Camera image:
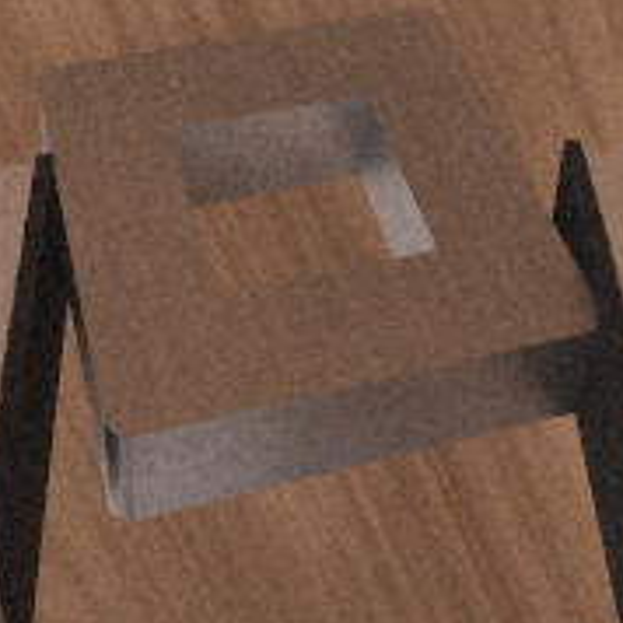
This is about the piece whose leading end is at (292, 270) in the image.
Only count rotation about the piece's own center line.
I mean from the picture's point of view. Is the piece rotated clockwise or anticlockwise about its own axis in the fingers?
anticlockwise
